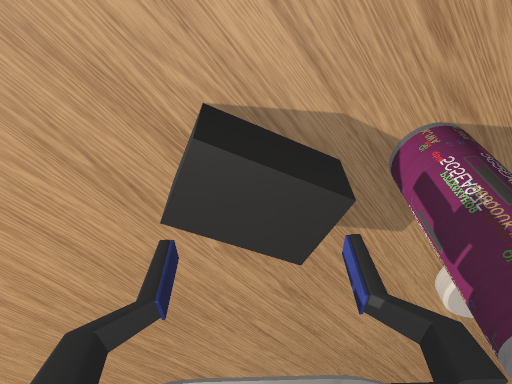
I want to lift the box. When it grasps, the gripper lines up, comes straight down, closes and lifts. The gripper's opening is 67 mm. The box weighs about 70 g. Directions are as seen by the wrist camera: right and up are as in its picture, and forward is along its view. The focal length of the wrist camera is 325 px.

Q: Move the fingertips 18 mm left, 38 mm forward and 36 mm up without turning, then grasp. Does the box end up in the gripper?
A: No.

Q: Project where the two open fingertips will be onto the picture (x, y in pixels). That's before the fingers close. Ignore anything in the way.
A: (159, 166) and (288, 162)

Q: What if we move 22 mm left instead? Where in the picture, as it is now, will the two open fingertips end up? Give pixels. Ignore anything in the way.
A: (122, 248) and (288, 244)

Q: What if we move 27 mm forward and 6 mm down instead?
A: (190, 250) and (328, 246)

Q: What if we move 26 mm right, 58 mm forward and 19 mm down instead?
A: (246, 264) and (361, 260)

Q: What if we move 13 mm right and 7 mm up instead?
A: (209, 230) and (375, 225)
